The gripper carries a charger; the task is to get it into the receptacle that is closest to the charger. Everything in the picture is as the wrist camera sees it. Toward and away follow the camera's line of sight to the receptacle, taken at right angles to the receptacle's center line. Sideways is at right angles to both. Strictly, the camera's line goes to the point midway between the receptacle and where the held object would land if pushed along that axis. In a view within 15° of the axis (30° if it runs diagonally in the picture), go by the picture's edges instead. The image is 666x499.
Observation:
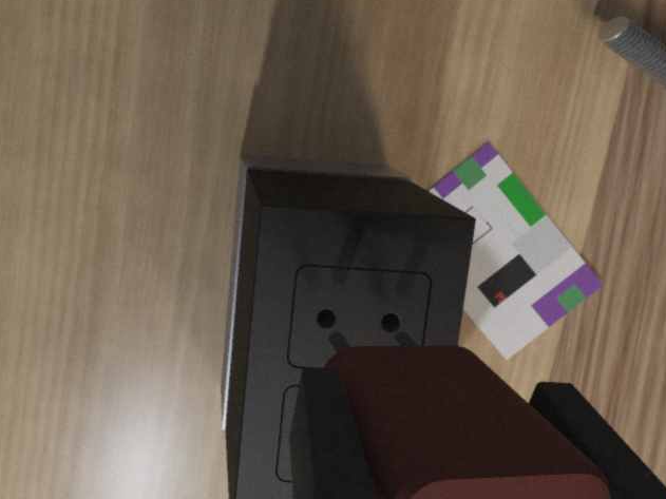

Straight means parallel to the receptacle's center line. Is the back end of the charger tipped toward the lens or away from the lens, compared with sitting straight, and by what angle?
Away from the lens, 4°
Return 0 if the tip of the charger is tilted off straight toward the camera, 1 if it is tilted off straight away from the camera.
0
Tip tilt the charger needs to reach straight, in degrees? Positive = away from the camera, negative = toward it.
+4°
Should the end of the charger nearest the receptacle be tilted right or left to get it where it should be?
right
